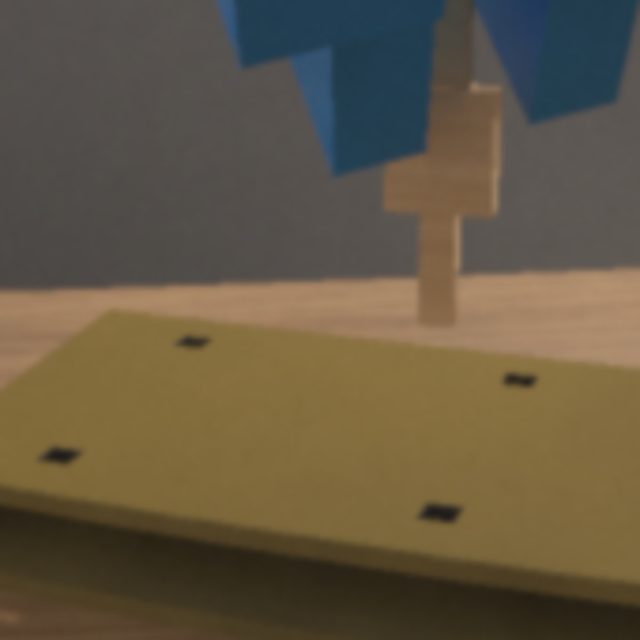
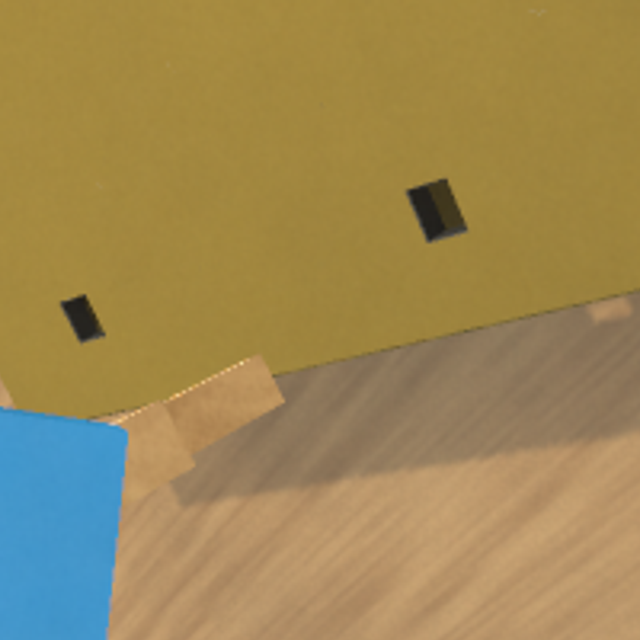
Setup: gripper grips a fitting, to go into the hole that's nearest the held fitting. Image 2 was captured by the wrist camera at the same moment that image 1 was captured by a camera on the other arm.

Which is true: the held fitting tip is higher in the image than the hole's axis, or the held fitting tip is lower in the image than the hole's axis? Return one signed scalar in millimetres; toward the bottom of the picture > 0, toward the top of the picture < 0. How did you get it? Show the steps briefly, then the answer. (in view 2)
Tip at (257, 384), hole at (436, 211)
Gap along the axis ≈ 29.7 mm
Pushed straight in, it lands at (454, 252)
Its miss has a component of 44.7 px toward the bottom of the picture
Scale that way ≈ 10.52 px/mm
Offset = 44.7 / 10.52 = 4.2 mm
=> 4.2

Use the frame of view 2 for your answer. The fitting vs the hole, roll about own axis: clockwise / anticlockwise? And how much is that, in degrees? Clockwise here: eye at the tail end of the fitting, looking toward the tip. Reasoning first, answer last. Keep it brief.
Across its tip, its midline runs from (244, 360) to (269, 408)
Matched to the hole, that would run from (246, 359) to (267, 408)
So it's rolled about 7° anticlockwise
=> 7 deg anticlockwise

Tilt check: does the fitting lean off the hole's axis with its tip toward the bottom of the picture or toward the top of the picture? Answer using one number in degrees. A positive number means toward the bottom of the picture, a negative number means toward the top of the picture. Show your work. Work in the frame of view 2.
Tip at (257, 384)
10 mm back along its center line: (174, 429)
If it were straight, that would be at (177, 437)
The difference has a component of 8.2 px toward the top of the picture
At about 12.56 px/mm, that's 8.2 / 12.56 = 0.7 mm
Its tail end leans asin(0.7 / 10) = 4° that way, so its tip points toward the bottom of the picture
=> 4

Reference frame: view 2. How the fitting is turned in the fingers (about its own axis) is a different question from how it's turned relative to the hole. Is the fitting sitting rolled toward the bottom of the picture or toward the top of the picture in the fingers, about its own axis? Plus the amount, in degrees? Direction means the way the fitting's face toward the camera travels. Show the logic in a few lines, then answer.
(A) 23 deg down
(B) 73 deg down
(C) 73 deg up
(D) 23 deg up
Across its tip, its midline runs from (244, 360) to (269, 408)
Square in the fingers, that would run from (239, 364) to (274, 403)
So it's rolled about 23° toward the bottom of the picture
=> A

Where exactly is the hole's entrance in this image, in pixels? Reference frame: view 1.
(440, 512)

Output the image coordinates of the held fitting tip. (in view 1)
(436, 322)

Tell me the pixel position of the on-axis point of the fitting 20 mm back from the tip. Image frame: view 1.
(442, 171)

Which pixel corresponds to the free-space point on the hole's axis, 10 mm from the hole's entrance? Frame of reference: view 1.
(441, 447)

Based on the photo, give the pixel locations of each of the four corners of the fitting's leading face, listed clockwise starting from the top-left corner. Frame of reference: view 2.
(229, 367), (260, 352), (285, 401), (253, 415)

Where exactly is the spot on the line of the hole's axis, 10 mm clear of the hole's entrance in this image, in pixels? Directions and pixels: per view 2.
(374, 250)

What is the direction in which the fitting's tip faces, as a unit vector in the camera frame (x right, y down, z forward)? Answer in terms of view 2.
[0.58, -0.43, 0.69]

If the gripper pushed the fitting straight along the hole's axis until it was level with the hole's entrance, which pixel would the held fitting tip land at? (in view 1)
(432, 526)

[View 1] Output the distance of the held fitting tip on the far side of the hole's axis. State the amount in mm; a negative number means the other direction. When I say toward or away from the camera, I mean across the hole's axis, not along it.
-4.2
